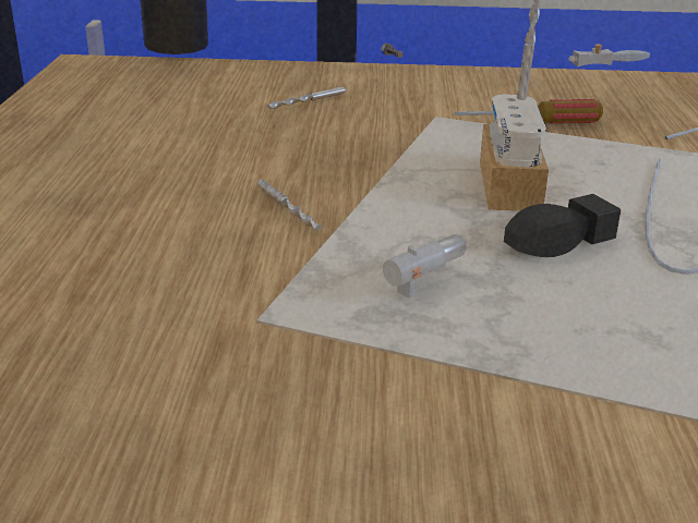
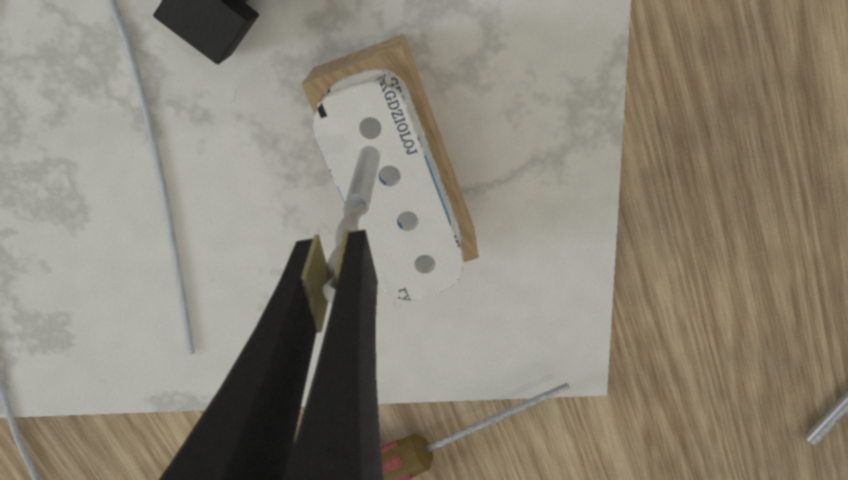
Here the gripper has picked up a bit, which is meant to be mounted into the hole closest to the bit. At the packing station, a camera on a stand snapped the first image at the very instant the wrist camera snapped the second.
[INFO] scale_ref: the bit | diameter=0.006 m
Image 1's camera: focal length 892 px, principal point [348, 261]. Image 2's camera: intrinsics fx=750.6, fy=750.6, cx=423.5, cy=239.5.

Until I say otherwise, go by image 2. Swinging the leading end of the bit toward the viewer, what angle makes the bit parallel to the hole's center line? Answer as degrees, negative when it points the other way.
-4
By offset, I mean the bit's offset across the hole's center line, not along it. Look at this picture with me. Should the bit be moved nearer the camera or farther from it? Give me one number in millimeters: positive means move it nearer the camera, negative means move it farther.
+3.5 mm
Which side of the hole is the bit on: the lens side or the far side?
the far side
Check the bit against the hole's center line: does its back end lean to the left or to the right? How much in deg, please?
0°
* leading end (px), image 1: [521, 99]
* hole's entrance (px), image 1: [518, 124]
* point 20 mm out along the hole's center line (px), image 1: [521, 93]
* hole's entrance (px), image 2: [370, 128]
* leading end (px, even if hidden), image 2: [369, 155]
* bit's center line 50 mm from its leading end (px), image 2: [349, 235]
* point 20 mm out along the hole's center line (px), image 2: [365, 147]
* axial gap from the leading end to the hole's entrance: 14.8 mm
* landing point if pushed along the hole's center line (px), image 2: [373, 140]
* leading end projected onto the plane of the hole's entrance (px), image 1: [518, 122]
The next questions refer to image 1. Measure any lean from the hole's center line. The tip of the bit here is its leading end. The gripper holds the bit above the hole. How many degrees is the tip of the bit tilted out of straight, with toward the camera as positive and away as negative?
+3°
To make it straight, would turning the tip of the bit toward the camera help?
No
